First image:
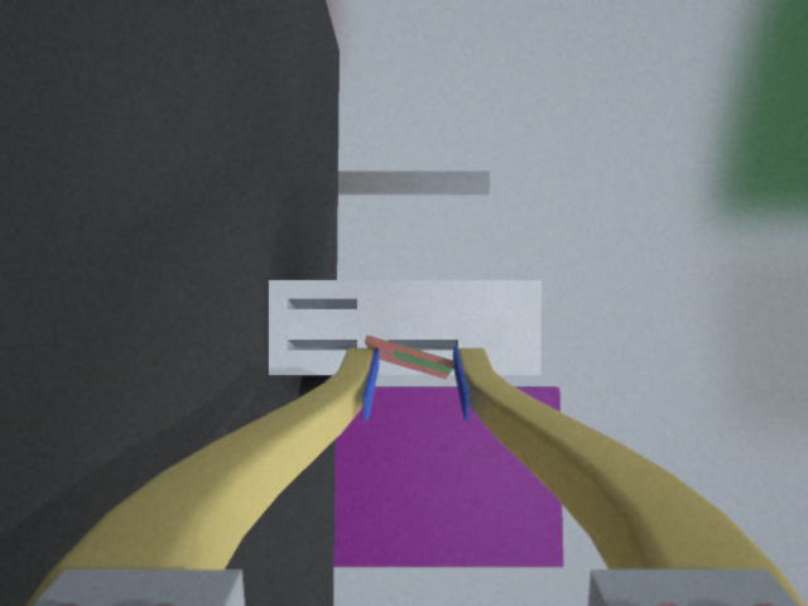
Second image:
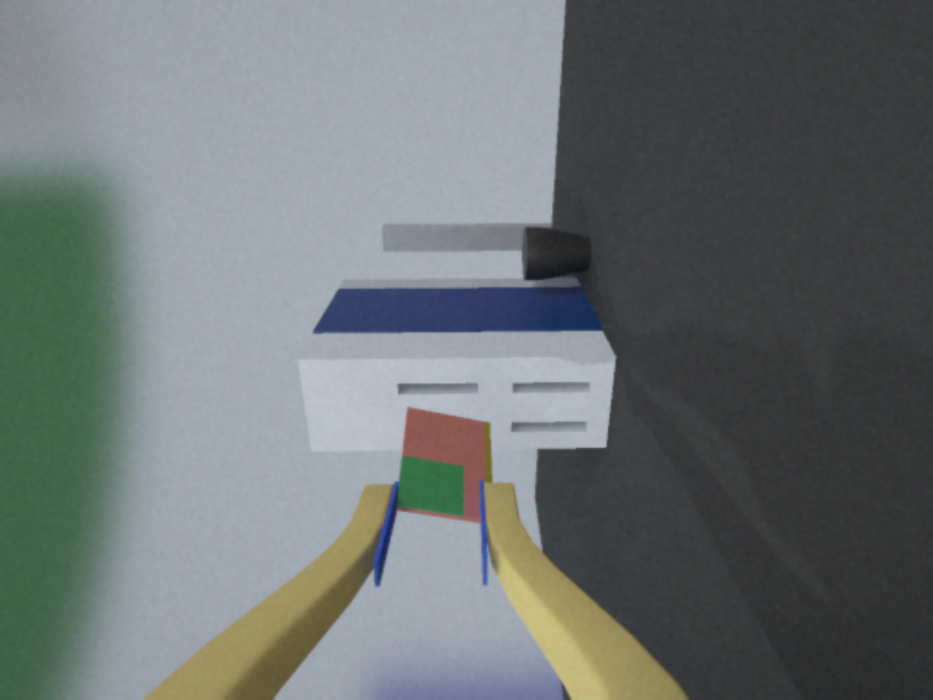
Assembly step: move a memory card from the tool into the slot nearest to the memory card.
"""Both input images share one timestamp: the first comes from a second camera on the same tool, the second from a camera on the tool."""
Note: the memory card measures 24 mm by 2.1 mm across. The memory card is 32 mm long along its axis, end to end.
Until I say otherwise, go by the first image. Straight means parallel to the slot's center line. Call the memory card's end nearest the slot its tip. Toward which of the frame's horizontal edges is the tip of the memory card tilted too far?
Toward the bottom edge
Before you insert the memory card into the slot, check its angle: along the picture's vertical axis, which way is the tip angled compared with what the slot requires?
Down
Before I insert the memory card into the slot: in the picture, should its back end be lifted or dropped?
Dropped
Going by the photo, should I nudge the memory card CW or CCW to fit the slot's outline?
Nudge it 17° CCW.
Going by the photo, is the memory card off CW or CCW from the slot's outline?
It's off 17° CW.
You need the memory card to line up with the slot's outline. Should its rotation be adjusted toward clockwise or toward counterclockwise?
It should be adjusted toward counterclockwise.
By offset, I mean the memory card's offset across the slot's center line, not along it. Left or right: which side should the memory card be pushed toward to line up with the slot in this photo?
right
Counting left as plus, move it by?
-4.3 mm
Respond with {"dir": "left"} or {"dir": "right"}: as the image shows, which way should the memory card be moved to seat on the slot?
{"dir": "right"}
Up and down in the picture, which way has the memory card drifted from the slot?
Down
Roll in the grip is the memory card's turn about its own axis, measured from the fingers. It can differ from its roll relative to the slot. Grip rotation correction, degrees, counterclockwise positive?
+16°
